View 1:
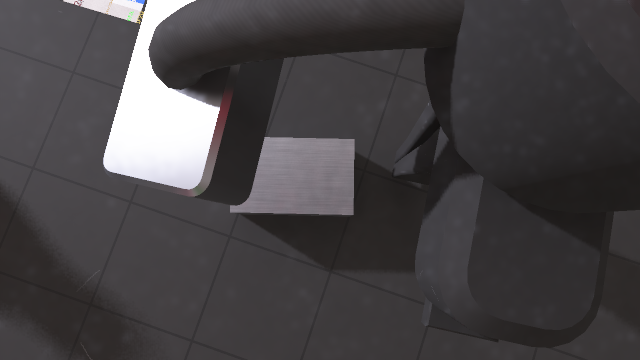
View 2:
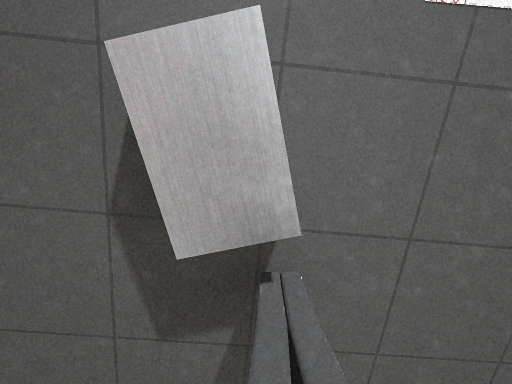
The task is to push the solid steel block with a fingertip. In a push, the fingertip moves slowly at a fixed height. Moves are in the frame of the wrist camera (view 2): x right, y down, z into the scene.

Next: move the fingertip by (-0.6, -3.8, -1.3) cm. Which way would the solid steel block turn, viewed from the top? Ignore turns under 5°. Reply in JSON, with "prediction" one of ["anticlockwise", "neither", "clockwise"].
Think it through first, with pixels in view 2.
The push goes from (279, 295) to (265, 195).
In view 2, it goes mostly up.
The center of mass is at (217, 139).
The push's line passes right of the center of mass.
Pushing up, right of the center of mass, turns it counterclockwise.
Answer: {"prediction": "anticlockwise"}
